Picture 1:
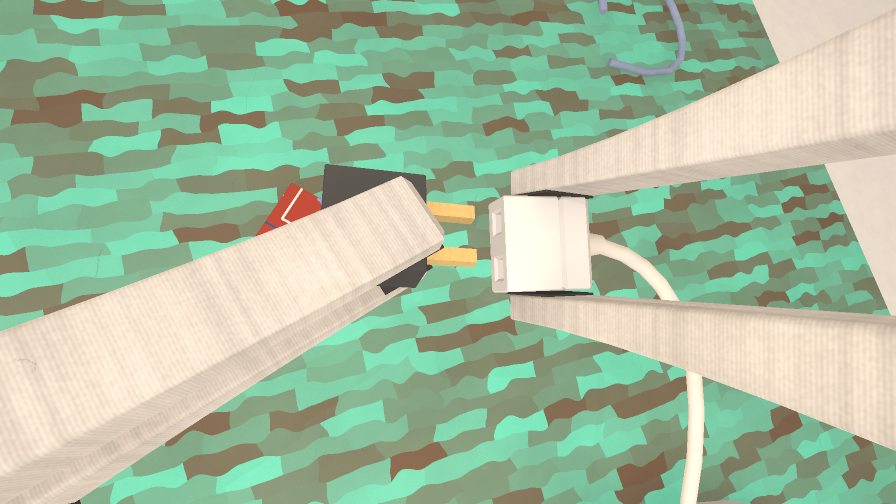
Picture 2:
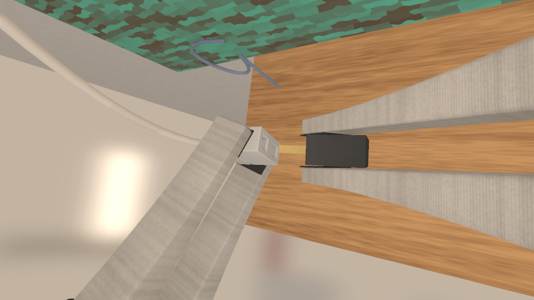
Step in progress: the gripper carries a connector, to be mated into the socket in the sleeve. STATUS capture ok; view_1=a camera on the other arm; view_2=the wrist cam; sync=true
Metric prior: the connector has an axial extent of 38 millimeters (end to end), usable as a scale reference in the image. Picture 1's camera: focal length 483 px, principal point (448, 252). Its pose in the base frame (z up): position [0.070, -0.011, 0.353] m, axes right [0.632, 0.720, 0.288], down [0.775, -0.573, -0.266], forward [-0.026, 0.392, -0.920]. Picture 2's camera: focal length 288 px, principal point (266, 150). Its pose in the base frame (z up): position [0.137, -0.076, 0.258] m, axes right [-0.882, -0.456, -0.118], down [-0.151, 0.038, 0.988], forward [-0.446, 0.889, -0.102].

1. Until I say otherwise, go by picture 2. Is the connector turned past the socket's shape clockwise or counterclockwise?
counterclockwise
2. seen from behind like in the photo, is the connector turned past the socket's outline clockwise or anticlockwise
anticlockwise
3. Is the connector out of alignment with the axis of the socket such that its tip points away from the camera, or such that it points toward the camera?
Toward
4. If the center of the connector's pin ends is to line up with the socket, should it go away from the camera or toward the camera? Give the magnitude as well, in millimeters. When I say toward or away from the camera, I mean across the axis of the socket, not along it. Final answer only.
Toward, 2.1 mm
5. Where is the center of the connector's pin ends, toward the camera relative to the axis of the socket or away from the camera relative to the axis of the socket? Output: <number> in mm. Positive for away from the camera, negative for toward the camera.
2.1
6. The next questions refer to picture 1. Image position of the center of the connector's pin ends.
(473, 236)
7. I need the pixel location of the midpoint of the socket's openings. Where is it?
(497, 245)
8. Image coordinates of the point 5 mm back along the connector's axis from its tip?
(454, 234)
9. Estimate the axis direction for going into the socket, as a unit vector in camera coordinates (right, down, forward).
[0.97, -0.01, 0.25]
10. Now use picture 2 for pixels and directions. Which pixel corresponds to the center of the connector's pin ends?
(284, 149)
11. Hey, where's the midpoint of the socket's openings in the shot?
(270, 147)
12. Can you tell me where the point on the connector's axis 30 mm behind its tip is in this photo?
(348, 152)
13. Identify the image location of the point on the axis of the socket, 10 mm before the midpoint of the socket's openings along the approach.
(289, 147)
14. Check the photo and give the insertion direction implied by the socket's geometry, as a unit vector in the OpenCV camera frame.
[-0.90, -0.01, 0.44]
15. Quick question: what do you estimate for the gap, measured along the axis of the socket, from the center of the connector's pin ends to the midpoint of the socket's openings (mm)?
6.6 mm
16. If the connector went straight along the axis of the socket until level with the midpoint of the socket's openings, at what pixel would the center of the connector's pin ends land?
(271, 149)
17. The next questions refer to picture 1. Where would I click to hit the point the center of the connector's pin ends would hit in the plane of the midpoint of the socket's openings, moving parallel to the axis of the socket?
(498, 236)
